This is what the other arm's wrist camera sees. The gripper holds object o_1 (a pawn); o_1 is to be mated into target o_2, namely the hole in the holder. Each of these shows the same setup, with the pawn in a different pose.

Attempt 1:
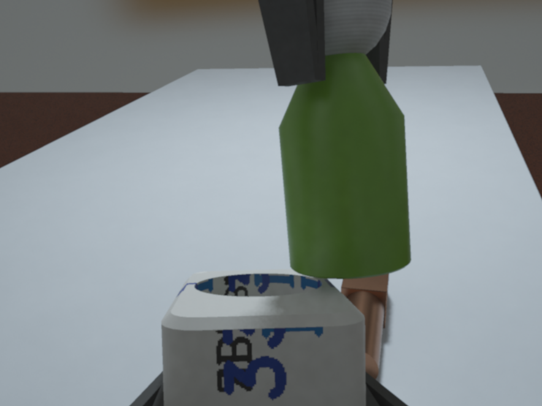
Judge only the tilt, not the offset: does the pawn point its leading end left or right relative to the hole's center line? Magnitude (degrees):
3° right

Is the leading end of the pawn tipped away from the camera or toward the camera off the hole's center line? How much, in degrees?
6° away
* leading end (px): (349, 263)
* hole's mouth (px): (258, 283)
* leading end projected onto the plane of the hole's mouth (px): (349, 283)

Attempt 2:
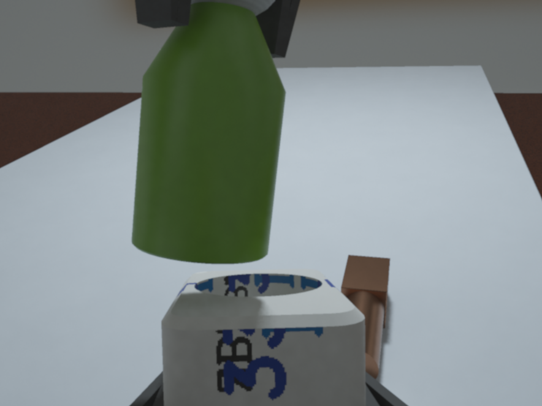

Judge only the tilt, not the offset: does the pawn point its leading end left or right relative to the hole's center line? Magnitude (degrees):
7° left

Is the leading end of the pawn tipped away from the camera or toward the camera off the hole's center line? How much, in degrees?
6° away
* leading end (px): (200, 247)
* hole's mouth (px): (258, 283)
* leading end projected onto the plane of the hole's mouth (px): (202, 299)
